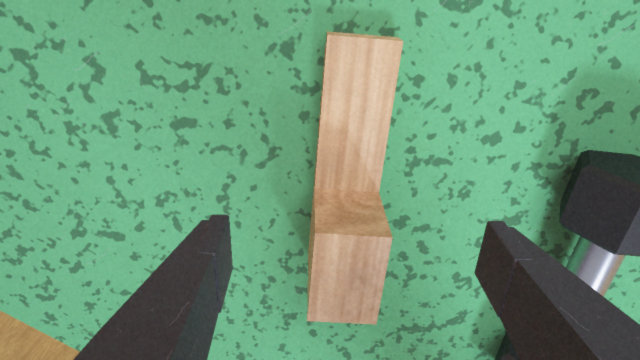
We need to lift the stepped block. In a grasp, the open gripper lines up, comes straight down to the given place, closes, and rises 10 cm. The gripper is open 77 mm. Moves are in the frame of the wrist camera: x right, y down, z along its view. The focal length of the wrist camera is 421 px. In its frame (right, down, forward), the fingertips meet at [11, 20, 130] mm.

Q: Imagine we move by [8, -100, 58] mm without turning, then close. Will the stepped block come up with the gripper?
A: No
